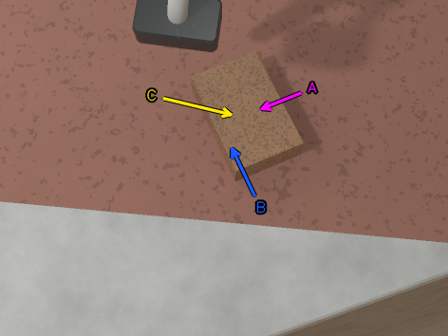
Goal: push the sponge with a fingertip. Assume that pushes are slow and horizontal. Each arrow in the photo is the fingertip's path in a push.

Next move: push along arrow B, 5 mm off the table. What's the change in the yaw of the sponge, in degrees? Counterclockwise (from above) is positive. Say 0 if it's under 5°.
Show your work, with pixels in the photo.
The push goes from (254, 195) to (232, 149).
In the photo, it goes mostly up.
The center of mass is at (245, 115).
The push's line passes left of the center of mass.
Pushing up, left of the center of mass, turns it clockwise.
Answer: -18
